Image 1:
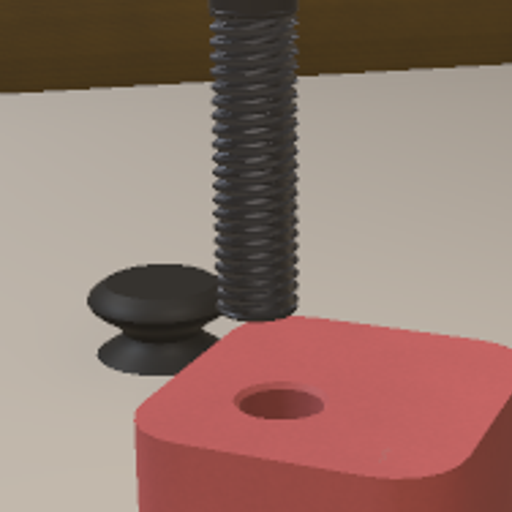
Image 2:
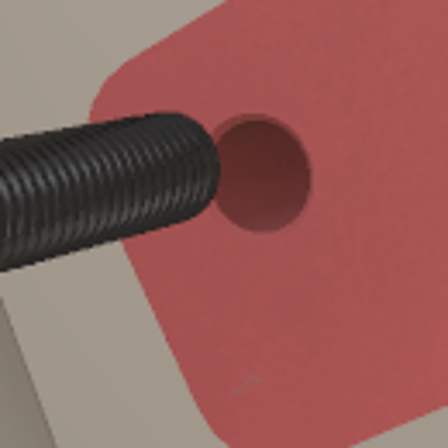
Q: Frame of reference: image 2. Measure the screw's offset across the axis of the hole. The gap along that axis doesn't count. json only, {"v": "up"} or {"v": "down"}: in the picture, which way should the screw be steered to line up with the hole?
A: {"v": "down"}
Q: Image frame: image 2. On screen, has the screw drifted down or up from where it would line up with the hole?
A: Up
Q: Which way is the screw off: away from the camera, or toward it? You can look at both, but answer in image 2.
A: away
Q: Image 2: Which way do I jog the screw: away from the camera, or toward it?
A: toward
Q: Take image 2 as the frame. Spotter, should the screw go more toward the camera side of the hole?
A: Yes
